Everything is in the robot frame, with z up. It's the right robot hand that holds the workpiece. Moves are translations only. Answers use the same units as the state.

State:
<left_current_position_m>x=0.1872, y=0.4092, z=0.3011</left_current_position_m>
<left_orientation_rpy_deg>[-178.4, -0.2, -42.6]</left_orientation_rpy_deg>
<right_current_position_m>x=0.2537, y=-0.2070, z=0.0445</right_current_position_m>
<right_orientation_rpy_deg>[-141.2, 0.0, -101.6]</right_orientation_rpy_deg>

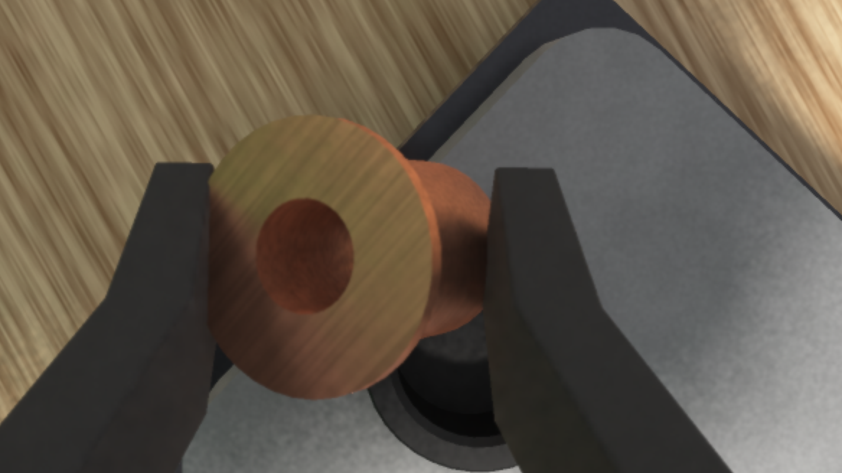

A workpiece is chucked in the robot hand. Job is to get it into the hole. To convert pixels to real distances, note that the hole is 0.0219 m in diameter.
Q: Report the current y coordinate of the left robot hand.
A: 0.4092 m

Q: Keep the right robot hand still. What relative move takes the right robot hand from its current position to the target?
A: x=0.0000, y=0.0000, z=0.0000
